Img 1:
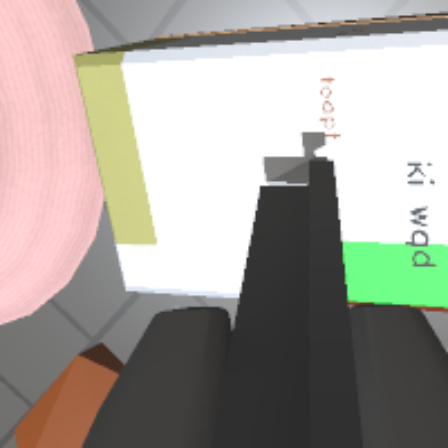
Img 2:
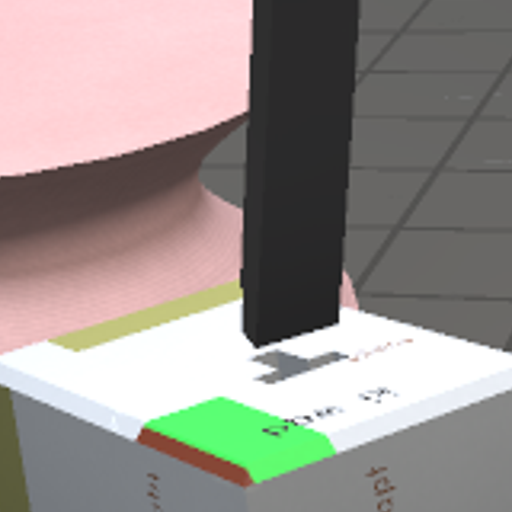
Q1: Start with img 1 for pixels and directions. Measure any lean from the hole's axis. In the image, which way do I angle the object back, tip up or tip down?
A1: Tip down

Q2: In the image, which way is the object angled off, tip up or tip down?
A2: Tip up

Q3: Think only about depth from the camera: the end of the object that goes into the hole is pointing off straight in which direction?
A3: Away from the camera

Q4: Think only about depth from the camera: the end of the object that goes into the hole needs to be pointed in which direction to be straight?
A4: Toward the camera

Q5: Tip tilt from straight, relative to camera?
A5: 22° away from the camera.

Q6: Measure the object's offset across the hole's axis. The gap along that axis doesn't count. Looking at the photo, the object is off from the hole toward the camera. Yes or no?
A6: Yes

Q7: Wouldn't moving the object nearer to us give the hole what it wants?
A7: No

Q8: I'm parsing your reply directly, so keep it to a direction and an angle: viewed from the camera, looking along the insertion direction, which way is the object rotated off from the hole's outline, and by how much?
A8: clockwise 5°

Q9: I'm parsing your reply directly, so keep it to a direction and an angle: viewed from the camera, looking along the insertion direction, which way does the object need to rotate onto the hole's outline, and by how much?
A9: counterclockwise 5°

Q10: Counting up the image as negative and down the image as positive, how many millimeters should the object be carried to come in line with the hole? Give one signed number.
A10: -2.9 mm

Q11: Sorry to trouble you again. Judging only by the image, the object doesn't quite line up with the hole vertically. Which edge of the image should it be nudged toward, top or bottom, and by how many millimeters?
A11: Top, 2.9 mm

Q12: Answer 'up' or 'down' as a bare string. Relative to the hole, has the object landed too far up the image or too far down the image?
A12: down
